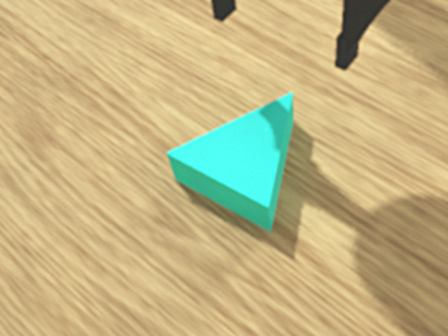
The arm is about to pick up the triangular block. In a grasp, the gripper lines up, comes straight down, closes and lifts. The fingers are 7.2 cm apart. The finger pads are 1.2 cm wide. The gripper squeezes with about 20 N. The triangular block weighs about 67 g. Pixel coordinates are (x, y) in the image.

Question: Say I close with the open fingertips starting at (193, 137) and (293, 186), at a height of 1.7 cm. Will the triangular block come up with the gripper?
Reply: Yes.
